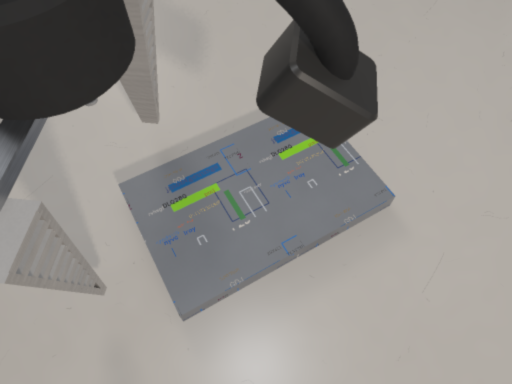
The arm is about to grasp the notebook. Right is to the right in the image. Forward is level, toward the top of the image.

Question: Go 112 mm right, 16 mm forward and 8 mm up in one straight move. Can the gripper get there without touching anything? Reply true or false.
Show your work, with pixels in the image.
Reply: Path of the gripper's tip: (126, 194) to (317, 164)
Height above the table: 15 mm to 24 mm
Nothing is in the way.
Answer: true
